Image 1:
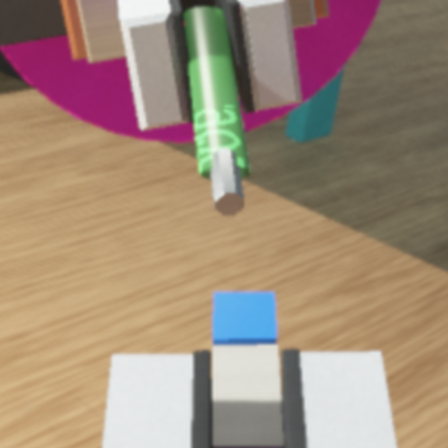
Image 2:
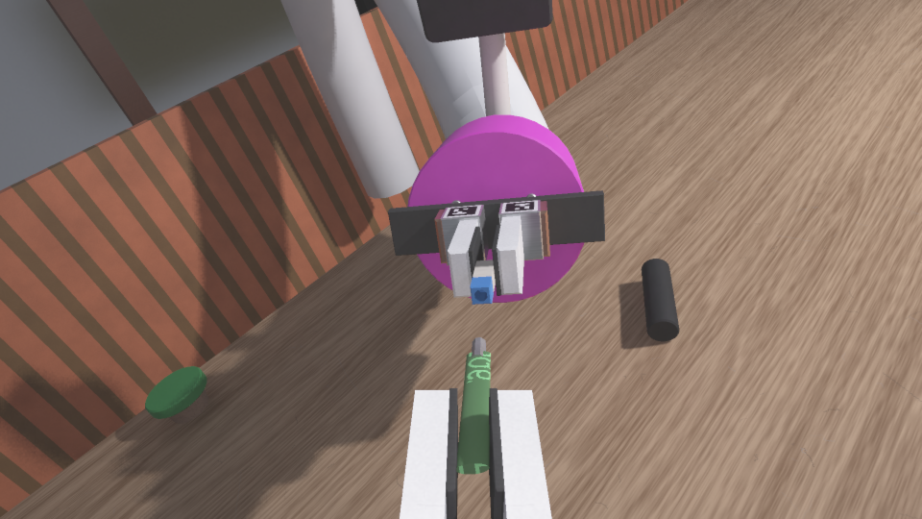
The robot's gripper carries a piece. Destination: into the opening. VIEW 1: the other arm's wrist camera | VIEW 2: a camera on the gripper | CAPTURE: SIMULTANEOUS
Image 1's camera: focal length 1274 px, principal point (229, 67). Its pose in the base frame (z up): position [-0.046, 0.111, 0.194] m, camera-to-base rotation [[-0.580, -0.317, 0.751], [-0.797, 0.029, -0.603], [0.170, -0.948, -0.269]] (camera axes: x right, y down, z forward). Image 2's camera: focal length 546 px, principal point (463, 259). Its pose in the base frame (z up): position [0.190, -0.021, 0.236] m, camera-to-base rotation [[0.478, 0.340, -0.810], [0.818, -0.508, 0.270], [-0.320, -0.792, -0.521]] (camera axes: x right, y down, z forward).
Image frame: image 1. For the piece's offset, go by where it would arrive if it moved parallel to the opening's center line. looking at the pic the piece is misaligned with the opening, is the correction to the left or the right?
to the right
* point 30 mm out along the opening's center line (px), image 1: (240, 164)
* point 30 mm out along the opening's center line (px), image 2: (471, 342)
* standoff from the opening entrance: 25 mm
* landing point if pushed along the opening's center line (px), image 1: (231, 335)

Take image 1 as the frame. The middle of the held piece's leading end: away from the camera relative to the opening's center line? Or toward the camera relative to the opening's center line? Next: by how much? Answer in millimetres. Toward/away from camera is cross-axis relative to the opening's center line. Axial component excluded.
away, 3 mm
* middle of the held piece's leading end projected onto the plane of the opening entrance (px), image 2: (486, 303)
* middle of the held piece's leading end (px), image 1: (229, 204)

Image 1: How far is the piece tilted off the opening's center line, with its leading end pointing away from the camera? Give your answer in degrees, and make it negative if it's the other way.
2

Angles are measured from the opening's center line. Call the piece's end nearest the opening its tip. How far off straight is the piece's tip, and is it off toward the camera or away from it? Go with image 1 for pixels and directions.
2°, away from the camera
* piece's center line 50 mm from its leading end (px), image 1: (205, 20)
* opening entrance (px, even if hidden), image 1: (244, 313)

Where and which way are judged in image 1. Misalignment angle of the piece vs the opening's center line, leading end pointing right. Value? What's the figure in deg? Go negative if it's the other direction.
4
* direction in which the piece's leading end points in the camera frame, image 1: [0.08, 0.51, -0.86]
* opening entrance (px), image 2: (480, 295)
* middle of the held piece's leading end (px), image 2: (479, 343)

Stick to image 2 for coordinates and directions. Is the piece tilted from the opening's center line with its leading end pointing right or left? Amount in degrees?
left, 3 deg

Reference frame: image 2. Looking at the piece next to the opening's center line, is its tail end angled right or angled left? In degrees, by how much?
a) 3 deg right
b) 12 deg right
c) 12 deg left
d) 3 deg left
a

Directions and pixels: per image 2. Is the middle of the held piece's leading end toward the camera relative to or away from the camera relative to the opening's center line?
away

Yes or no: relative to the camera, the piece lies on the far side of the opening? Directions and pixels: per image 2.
Yes
